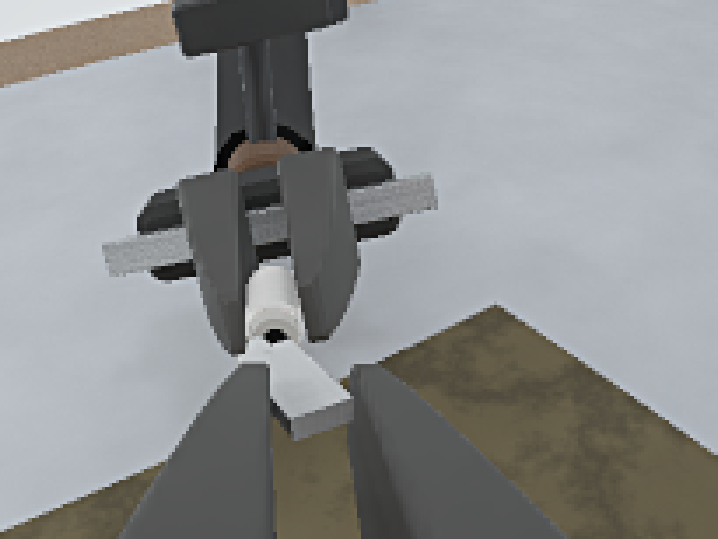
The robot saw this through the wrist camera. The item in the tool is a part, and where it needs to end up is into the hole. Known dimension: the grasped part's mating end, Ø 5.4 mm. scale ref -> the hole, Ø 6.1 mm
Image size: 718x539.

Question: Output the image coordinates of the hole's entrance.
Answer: (275,341)
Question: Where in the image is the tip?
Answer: (255,346)
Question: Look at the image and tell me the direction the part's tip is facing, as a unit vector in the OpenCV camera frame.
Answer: [-0.31, -0.26, 0.91]
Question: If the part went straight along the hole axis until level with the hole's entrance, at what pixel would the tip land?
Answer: (256,337)
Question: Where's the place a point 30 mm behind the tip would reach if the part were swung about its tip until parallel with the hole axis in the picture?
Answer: (255,402)
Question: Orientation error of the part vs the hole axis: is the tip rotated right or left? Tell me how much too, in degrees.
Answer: Left, 19°
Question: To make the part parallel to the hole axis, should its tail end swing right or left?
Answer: Left
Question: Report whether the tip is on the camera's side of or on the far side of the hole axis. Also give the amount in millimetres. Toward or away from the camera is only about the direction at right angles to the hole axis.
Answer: Camera's side, 1.1 mm
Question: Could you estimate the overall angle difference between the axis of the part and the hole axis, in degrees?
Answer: 19°
